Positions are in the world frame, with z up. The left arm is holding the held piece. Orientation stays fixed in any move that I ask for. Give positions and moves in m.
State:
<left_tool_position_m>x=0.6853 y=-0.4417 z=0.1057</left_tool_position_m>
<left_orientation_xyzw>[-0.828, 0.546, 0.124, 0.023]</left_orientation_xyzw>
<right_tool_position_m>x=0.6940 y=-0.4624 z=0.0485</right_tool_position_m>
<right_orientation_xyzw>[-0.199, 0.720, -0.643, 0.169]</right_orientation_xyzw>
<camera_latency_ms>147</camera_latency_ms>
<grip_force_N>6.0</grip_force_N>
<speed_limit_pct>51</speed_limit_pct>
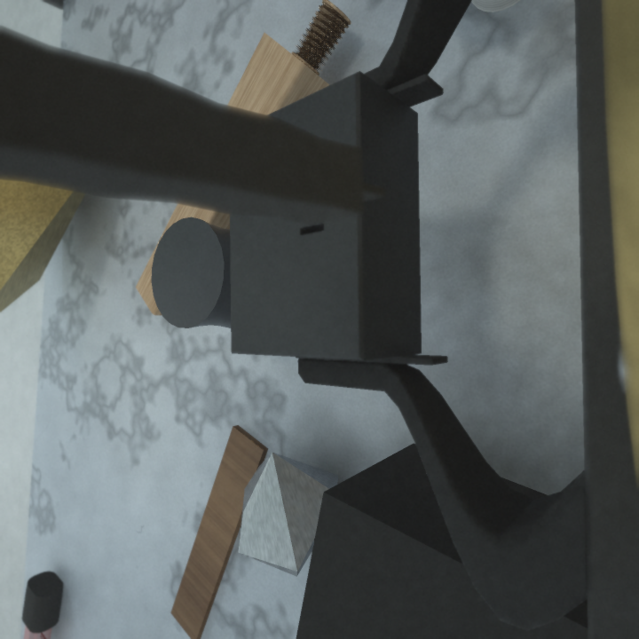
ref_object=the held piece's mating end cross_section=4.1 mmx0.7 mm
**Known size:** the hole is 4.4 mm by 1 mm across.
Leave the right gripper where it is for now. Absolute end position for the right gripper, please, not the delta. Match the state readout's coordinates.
x=0.6940 y=-0.4624 z=0.0485
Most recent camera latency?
147 ms
